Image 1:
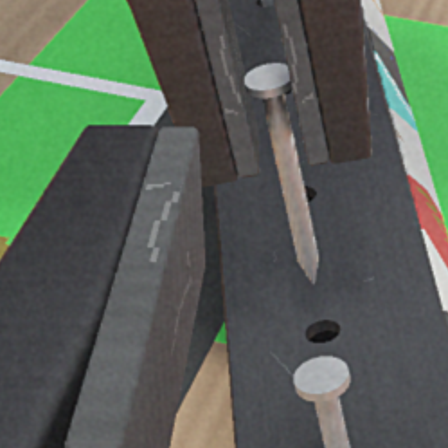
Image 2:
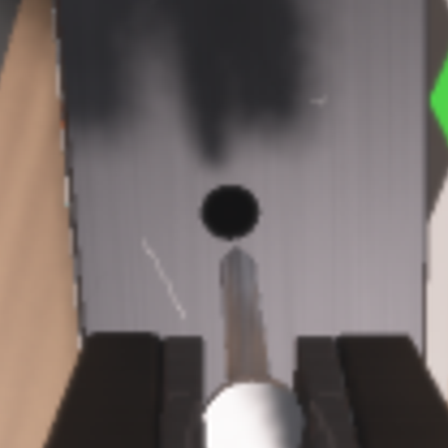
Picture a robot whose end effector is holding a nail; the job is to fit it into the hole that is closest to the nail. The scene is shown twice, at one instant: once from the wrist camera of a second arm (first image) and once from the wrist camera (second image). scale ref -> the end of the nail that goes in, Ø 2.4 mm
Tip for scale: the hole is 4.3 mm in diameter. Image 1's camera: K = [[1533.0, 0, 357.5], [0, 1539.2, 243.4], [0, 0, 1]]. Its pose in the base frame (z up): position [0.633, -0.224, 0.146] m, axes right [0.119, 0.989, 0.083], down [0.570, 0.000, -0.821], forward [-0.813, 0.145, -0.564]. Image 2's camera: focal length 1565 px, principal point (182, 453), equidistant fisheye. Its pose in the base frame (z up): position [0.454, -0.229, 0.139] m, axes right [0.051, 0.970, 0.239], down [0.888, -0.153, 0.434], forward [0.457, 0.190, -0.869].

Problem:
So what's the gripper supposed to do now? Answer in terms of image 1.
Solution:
It's lined up and straight, so slide it straight in.
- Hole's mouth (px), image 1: (322, 331)
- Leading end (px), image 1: (313, 283)
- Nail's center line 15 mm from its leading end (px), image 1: (290, 176)
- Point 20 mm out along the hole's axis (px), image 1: (292, 194)
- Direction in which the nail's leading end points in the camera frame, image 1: [0.15, 0.80, 0.58]
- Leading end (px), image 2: (235, 248)
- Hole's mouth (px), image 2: (230, 212)
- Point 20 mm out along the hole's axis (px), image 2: (238, 315)
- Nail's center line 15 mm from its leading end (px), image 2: (244, 333)
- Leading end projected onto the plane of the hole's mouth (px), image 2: (232, 214)
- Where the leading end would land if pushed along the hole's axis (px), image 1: (324, 332)
